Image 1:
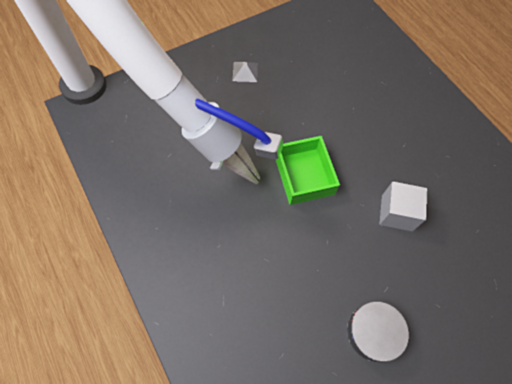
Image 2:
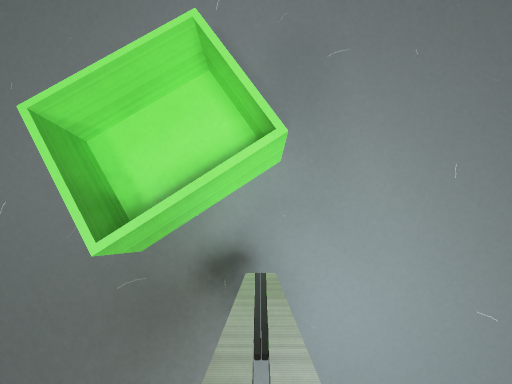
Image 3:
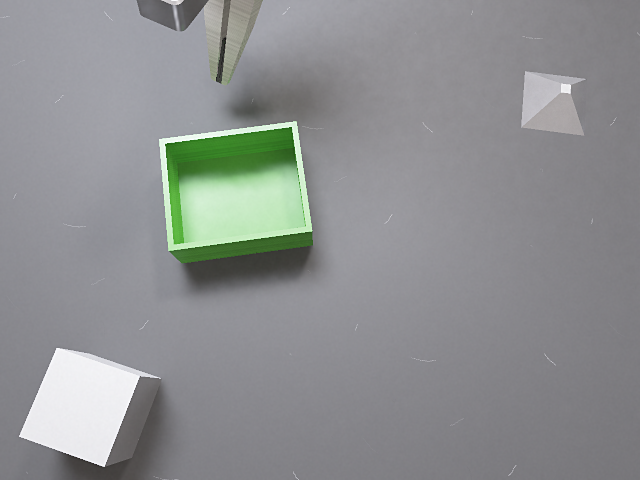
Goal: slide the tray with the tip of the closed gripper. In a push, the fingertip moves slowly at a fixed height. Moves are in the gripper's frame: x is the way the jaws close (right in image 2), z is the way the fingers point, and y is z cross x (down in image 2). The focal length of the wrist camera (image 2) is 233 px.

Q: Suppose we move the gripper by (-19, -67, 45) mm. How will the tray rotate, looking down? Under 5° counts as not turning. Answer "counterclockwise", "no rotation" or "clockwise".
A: counterclockwise

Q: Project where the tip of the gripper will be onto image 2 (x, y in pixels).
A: (225, 118)

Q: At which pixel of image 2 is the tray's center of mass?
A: (170, 141)
